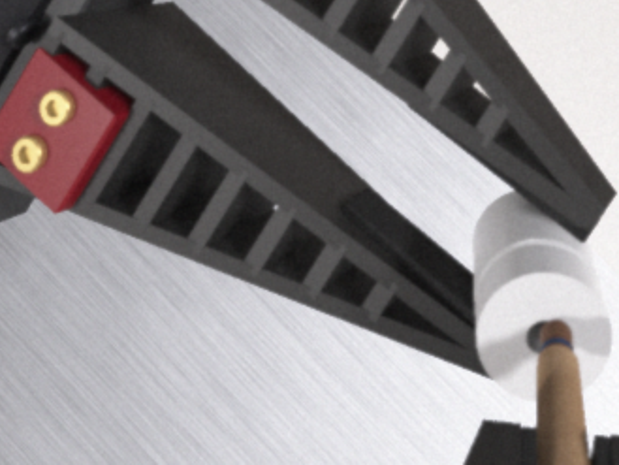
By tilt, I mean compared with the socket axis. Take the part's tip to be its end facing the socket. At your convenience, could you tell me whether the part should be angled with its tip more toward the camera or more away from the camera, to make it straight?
Away

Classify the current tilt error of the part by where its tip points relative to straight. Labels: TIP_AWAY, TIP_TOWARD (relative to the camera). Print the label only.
TIP_TOWARD

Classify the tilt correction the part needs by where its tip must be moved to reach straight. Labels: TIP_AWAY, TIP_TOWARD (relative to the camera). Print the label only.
TIP_AWAY

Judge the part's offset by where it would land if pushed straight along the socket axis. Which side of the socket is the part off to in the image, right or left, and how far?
Right, 1.5 mm

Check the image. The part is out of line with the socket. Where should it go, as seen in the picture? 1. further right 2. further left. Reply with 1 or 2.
2

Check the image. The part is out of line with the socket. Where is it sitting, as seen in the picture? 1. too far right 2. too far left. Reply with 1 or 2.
1

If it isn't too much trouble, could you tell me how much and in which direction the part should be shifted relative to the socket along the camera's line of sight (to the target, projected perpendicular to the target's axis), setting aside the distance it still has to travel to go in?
0.8 mm away from the camera

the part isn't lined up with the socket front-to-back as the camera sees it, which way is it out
forward, toward the camera

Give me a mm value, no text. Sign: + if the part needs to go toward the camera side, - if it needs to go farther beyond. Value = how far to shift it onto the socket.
-0.8

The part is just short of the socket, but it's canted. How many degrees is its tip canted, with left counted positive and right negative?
-4°
